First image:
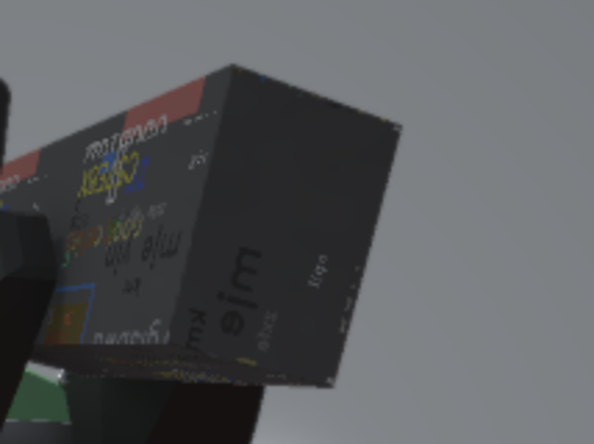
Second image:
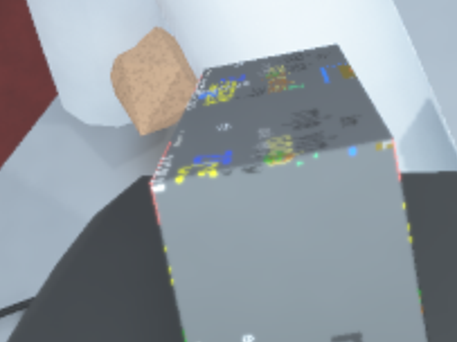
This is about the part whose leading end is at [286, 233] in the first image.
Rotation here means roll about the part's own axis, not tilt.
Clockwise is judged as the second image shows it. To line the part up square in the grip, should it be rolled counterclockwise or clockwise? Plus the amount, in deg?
clockwise, 9.8°
